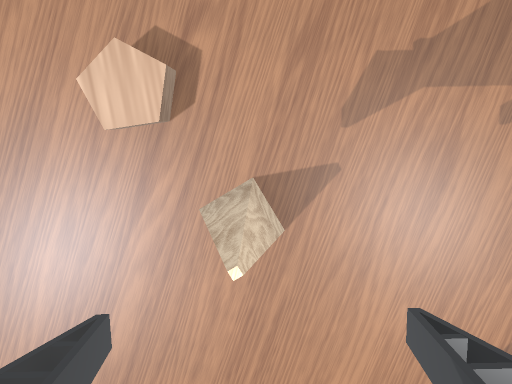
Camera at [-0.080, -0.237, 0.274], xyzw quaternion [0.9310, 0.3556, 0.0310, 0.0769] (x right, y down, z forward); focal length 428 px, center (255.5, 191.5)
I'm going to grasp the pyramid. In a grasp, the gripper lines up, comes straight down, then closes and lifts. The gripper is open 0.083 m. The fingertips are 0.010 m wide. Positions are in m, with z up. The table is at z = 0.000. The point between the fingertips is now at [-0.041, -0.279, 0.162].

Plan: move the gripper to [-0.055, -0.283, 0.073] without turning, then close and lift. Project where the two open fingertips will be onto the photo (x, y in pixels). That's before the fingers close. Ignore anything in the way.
[143, 229] and [316, 225]

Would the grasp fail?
Yes.
